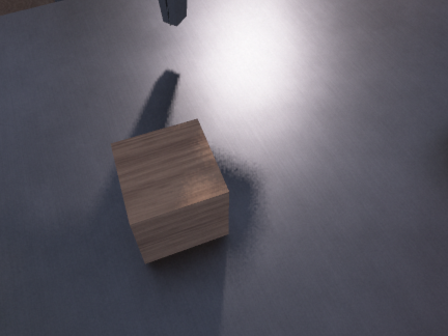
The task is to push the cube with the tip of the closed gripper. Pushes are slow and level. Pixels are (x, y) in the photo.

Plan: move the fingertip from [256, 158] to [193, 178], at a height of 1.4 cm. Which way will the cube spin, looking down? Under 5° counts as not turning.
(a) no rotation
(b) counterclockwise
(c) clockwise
b
